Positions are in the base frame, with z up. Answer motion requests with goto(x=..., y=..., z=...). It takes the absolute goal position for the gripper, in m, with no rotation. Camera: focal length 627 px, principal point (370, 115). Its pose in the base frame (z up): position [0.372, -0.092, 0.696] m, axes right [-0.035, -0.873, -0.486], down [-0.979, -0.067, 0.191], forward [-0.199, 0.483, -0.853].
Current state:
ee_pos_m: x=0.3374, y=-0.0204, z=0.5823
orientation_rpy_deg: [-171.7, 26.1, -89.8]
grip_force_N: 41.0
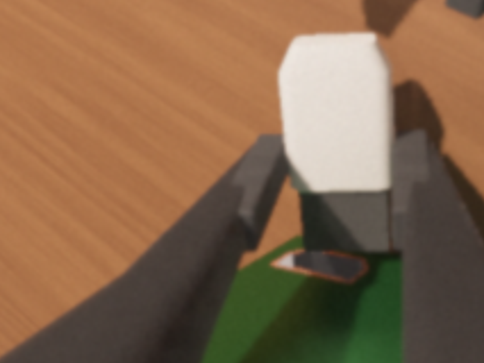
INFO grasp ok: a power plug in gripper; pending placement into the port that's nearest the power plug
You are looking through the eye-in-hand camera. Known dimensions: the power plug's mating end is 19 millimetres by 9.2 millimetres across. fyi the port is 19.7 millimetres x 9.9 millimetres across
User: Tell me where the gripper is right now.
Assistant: x=0.3374, y=-0.0204, z=0.5823
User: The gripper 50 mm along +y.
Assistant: goto(x=0.3374, y=0.0296, z=0.5823)
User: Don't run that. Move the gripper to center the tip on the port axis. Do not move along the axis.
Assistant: goto(x=0.3374, y=-0.0154, z=0.5850)
